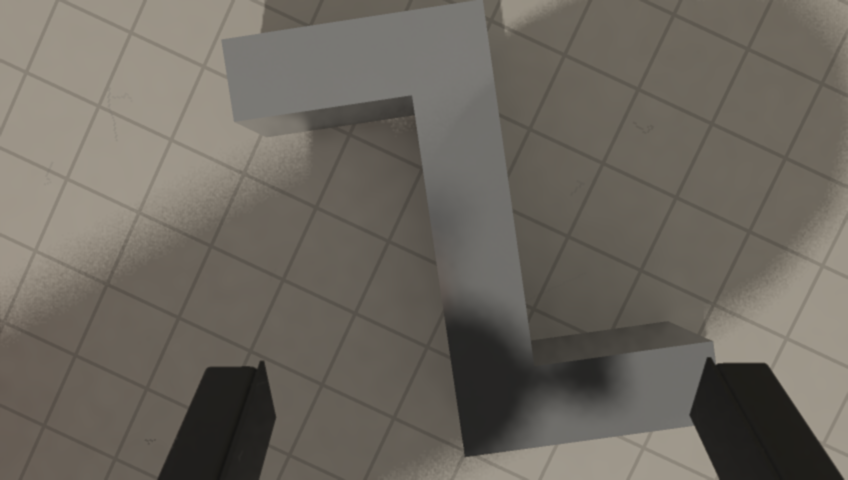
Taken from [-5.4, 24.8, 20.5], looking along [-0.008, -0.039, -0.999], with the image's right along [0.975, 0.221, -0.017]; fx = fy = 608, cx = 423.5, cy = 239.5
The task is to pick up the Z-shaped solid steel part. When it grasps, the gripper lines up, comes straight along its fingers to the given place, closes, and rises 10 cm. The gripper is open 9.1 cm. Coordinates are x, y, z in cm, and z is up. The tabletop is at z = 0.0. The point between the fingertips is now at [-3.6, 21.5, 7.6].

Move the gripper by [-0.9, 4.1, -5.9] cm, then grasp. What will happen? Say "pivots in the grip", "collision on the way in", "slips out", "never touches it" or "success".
success
